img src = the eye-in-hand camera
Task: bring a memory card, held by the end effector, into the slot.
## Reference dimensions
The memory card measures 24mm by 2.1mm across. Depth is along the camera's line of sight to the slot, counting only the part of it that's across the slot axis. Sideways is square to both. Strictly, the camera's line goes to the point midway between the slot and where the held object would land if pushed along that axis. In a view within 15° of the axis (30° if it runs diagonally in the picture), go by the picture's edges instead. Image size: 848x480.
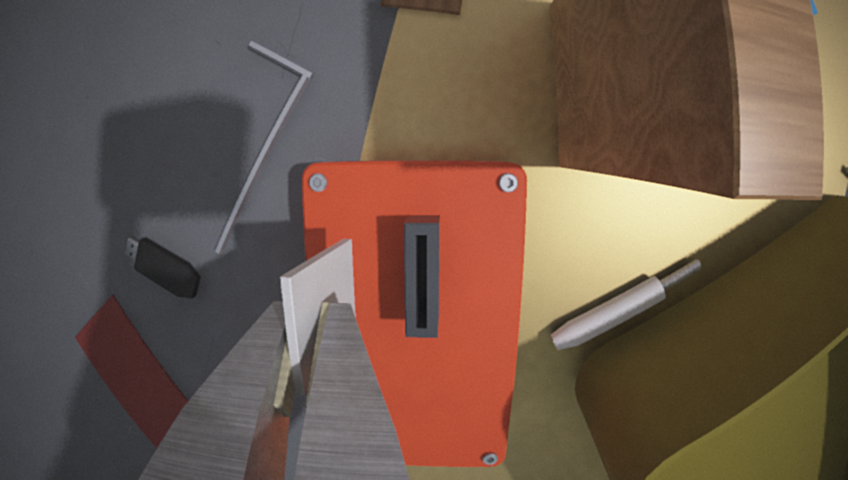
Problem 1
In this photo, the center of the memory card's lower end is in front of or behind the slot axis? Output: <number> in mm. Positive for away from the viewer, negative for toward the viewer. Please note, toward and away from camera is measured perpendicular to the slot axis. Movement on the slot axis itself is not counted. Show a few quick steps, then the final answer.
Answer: Leading end at (350, 285), slot at (421, 283)
Gap along the axis ≈ 2.6 mm
Pushed straight in, it lands at (352, 282)
Its miss has a component of 28.8 px away from the viewer
Scale that way ≈ 3.72 px/mm
Offset = 28.8 / 3.72 = 7.7 mm
So: 7.7
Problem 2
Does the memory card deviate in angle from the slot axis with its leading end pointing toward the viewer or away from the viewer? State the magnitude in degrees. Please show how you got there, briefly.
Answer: Leading end at (350, 285)
30 mm back along its center line: (296, 335)
If it were straight, that would be at (314, 335)
The difference has a component of 8.5 px away from the viewer
At about 4.57 px/mm, that's 8.5 / 4.57 = 1.9 mm
Its back end leans asin(1.9 / 30) = 4° that way, so its leading end points toward the viewer
So: Toward, 4 degrees
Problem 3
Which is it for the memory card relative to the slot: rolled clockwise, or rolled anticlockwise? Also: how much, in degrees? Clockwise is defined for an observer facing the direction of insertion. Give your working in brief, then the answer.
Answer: Across its leading end, its midline runs from (347, 238) to (352, 329)
Matched to the slot, that would run from (347, 238) to (352, 329)
So it's rolled about 0°
So: 0 degrees
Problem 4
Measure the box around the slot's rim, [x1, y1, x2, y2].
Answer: [415, 235, 426, 328]
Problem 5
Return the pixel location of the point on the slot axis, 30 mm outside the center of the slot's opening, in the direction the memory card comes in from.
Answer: (411, 333)
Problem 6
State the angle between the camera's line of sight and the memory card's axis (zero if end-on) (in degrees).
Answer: 28 degrees
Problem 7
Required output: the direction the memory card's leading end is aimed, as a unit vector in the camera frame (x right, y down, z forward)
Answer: [0.18, -0.21, 0.96]
